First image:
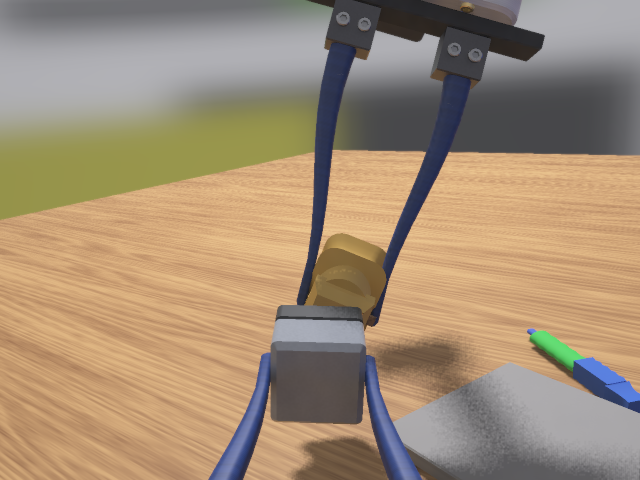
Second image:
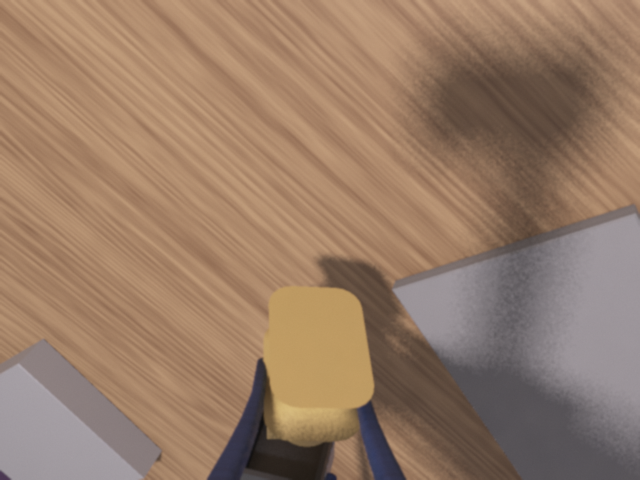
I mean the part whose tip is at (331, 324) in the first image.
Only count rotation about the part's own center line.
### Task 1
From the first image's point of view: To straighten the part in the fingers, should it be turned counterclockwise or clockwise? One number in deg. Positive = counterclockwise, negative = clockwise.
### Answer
+5

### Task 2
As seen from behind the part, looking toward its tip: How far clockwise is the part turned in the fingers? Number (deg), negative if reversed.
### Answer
-5

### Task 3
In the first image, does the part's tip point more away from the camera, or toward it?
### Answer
Toward
